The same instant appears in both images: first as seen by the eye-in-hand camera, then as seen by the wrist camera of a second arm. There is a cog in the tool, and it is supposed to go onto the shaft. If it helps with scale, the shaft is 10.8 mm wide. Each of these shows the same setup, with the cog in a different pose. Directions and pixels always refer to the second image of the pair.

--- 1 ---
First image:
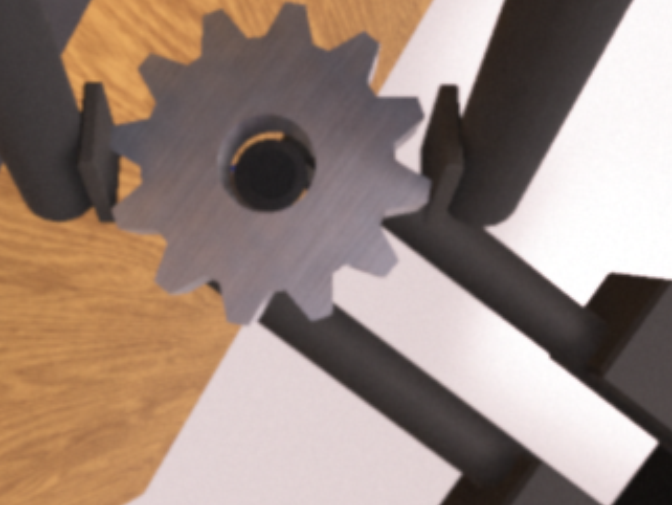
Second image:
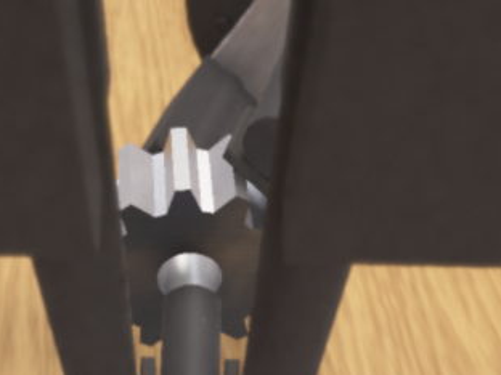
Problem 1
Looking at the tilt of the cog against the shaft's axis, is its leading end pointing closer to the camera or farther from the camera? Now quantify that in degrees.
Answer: closer, 6°

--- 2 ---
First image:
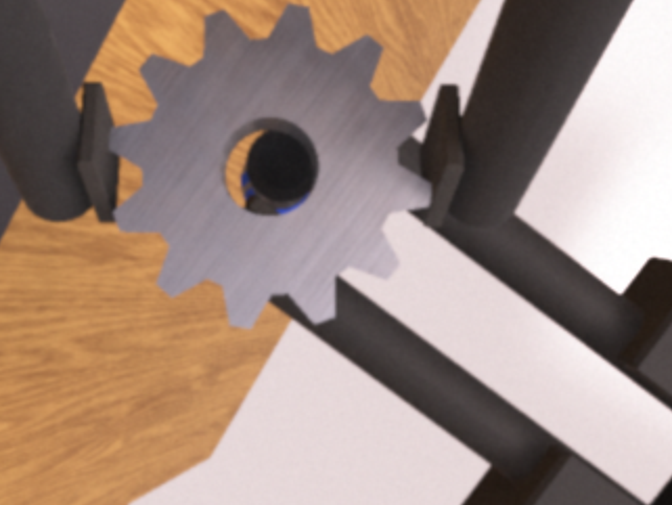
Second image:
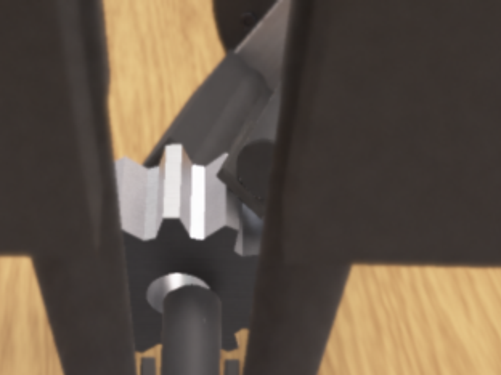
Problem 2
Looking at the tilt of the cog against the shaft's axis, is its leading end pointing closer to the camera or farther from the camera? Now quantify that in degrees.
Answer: 0°
